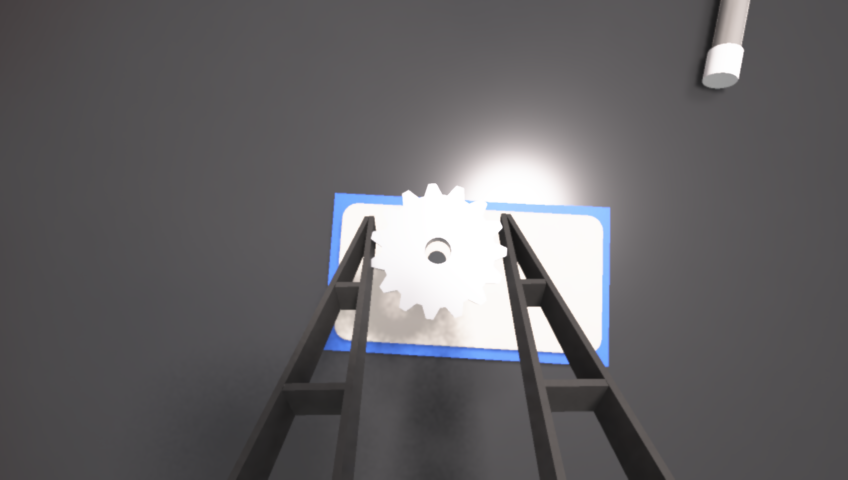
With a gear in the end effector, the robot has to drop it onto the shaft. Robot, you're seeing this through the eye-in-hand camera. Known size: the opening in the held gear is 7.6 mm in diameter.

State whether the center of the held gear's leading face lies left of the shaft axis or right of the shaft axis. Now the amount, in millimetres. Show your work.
Bottom at (437, 254), shaft at (436, 260)
Gap along the axis ≈ 29.3 mm
Pushed straight on, it lands at (436, 261)
Its miss has a component of 0.5 px left
Scale that way ≈ 2.75 px/mm
Offset = 0.5 / 2.75 = 0.2 mm
Answer: left, 0.2 mm
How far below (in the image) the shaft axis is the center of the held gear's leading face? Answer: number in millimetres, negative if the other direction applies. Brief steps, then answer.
Bottom at (437, 254), shaft at (436, 260)
Gap along the axis ≈ 29.3 mm
Pushed straight on, it lands at (436, 261)
Its miss has a component of 1.5 px down in the image
Scale that way ≈ 2.74 px/mm
Offset = 1.5 / 2.74 = 0.5 mm
Answer: 0.5
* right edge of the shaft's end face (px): (445, 260)
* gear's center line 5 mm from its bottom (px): (437, 252)
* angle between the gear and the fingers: 52°
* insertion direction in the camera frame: [0.01, 0.11, 0.99]
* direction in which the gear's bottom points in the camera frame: [0.02, 0.12, 0.99]
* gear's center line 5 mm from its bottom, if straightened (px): (438, 252)
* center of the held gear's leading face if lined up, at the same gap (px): (438, 252)
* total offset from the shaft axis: 0.6 mm
